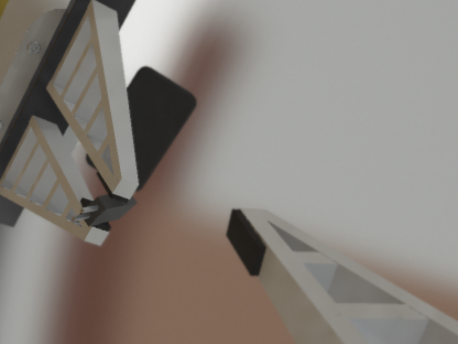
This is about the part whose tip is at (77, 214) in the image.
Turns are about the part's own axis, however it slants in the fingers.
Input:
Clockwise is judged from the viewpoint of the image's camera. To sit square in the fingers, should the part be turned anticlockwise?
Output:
Yes

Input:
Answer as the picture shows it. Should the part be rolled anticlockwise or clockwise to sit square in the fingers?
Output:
Anticlockwise
